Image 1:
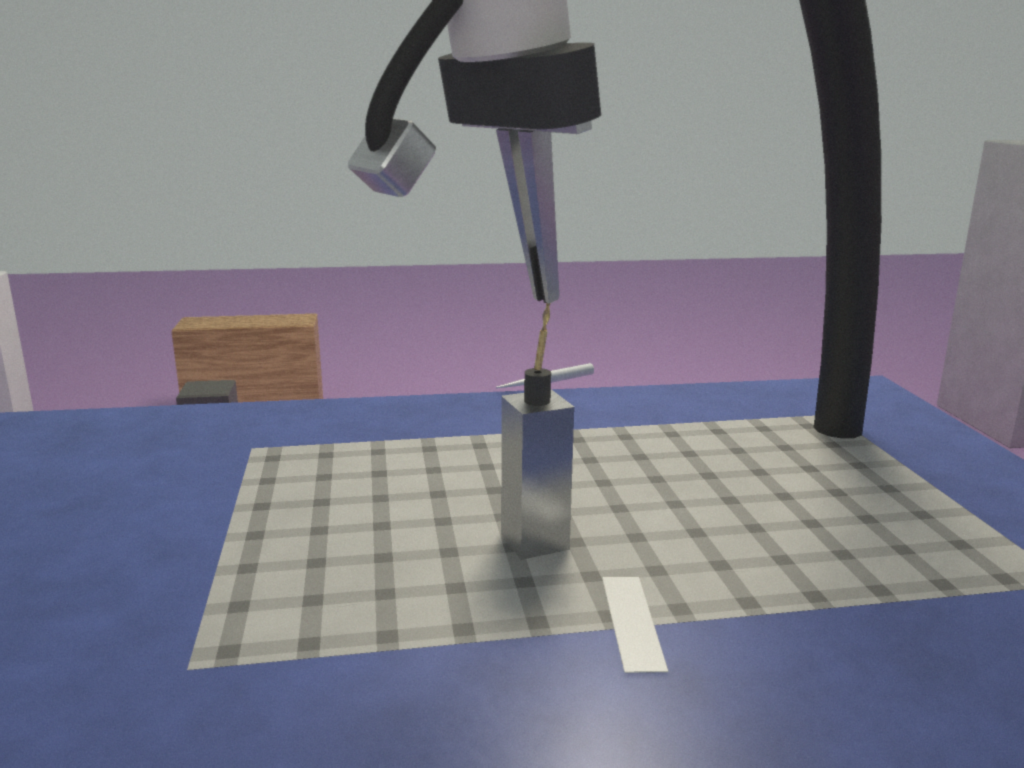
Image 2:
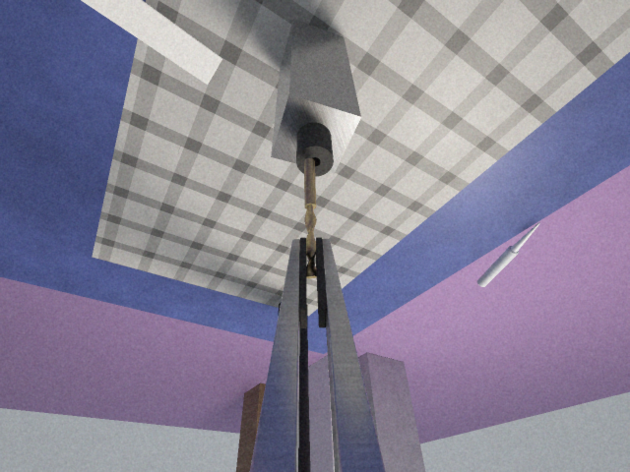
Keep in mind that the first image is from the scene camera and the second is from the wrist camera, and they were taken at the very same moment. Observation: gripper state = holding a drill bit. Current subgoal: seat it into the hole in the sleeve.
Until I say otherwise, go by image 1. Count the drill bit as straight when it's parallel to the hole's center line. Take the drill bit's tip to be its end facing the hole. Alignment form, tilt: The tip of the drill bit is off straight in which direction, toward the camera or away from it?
The tip is off straight by 7.6° toward the camera.

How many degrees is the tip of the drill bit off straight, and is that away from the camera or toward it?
7.6°, toward the camera

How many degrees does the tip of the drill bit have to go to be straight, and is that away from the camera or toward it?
7.6°, away from the camera

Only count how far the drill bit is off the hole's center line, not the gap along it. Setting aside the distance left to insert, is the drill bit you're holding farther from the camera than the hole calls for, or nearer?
Nearer

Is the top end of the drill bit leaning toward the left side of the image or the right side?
Right side
